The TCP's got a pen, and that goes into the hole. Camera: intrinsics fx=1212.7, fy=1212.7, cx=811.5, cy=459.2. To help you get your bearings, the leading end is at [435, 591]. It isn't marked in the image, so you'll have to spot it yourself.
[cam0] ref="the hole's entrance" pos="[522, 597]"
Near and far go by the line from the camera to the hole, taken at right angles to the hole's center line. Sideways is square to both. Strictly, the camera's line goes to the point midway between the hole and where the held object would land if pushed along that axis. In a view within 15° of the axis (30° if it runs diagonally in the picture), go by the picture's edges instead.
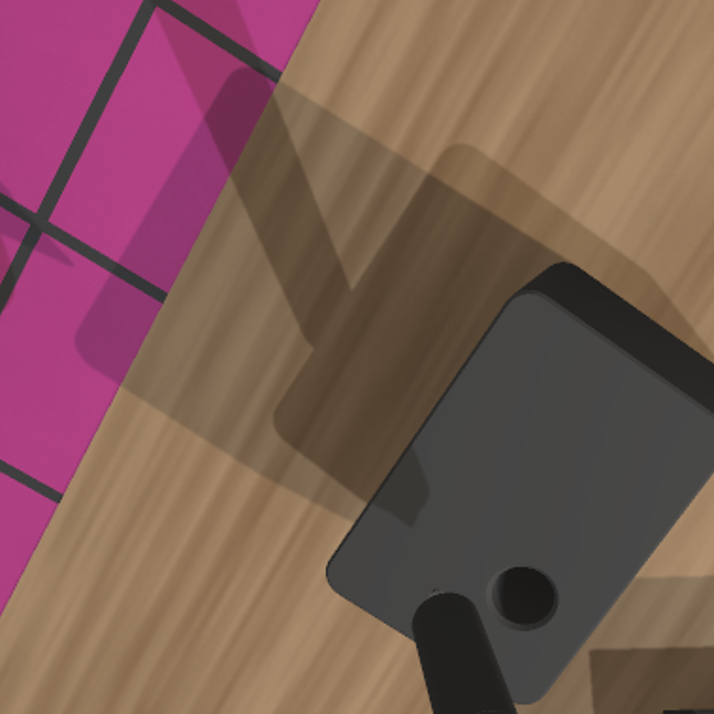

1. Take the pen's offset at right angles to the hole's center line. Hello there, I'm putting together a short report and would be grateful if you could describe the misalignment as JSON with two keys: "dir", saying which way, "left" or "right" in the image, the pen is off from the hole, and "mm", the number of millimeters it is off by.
{"dir": "left", "mm": 13.1}
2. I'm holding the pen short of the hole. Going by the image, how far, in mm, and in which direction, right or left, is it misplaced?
13.1 mm, left
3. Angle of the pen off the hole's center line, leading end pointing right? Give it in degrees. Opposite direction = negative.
-18
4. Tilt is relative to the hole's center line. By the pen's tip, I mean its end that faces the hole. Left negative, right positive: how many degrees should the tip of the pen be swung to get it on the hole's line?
18°
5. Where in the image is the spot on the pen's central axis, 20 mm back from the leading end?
[451, 639]
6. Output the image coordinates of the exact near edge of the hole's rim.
[536, 572]
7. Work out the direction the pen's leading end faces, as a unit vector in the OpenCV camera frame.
[-0.39, -0.27, 0.88]
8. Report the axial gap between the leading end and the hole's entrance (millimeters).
12.9 mm
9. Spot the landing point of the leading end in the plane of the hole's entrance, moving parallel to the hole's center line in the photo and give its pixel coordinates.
[455, 562]
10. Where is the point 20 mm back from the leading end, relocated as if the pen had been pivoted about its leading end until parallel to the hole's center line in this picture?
[400, 644]
